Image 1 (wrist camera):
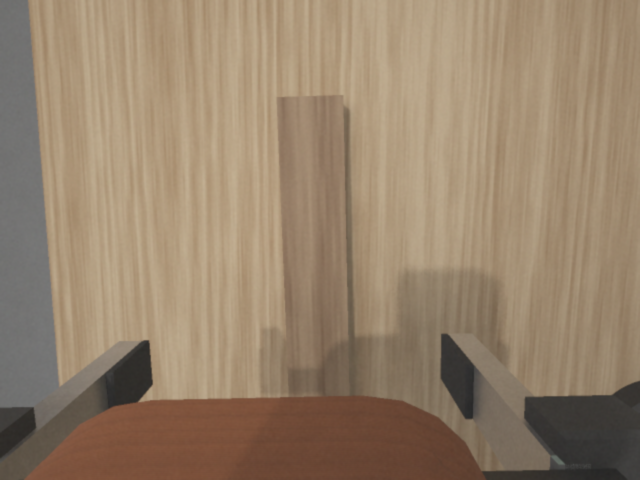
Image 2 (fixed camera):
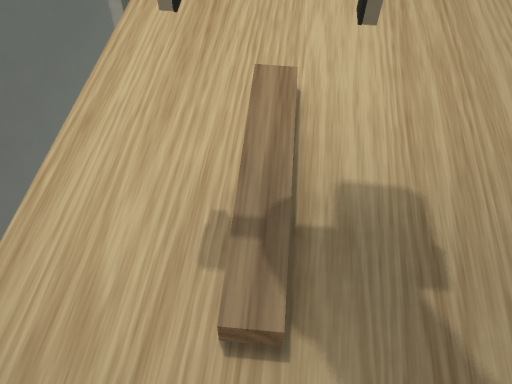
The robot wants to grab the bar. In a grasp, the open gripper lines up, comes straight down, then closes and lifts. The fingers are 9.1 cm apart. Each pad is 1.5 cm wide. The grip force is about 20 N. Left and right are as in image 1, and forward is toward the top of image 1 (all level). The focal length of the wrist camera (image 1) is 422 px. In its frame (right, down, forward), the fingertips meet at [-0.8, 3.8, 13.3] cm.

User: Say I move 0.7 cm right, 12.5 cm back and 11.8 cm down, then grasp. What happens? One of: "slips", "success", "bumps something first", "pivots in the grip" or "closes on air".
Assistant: success

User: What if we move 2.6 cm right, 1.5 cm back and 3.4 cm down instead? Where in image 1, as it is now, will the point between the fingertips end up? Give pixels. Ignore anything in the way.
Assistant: [367, 360]

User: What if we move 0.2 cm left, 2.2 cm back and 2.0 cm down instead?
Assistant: [294, 392]
